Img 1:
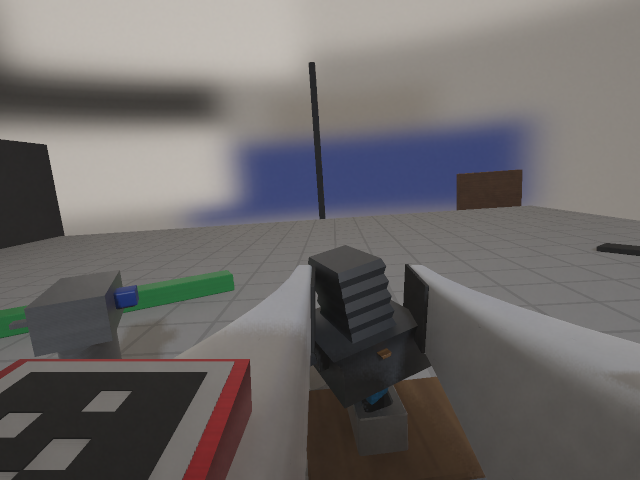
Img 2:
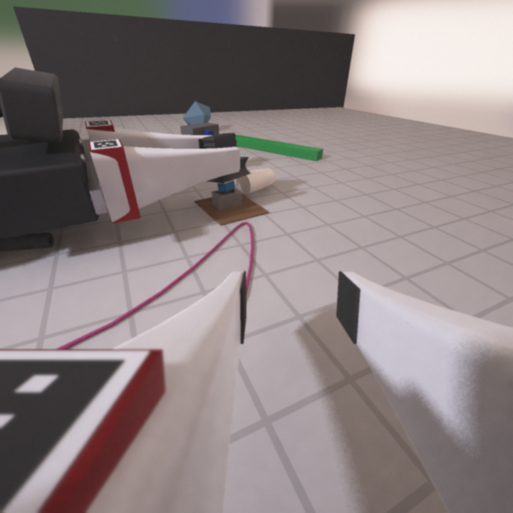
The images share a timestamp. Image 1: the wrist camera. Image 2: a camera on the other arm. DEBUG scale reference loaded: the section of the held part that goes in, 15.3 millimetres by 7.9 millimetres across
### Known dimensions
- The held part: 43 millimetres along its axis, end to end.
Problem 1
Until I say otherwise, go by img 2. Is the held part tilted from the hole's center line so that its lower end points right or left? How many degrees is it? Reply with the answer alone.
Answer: 7° right
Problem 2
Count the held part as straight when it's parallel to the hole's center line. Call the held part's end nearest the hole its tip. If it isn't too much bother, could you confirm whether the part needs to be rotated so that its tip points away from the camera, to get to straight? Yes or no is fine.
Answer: Yes
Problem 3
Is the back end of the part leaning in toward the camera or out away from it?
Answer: away
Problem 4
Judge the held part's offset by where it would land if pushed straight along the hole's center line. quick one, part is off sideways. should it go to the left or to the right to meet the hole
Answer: to the left
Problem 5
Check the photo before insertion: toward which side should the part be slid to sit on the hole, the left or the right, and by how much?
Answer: The left, 1.2 mm
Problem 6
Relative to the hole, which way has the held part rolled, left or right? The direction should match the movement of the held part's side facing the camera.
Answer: Right
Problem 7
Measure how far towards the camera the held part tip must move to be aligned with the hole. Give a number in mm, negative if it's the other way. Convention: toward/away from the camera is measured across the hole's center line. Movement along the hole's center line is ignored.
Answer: 1.4
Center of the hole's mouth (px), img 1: (373, 393)
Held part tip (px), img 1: (369, 386)
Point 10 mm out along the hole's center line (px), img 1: (372, 363)
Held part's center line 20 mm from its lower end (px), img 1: (357, 329)
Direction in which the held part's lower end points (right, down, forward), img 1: [0.22, 0.95, 0.24]
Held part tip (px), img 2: (227, 189)
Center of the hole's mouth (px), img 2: (226, 191)
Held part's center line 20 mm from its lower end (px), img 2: (224, 165)
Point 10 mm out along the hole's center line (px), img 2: (226, 180)
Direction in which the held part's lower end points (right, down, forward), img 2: [0.11, 0.88, 0.45]
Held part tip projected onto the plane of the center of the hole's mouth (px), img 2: (228, 190)
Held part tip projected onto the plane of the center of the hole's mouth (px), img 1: (369, 390)
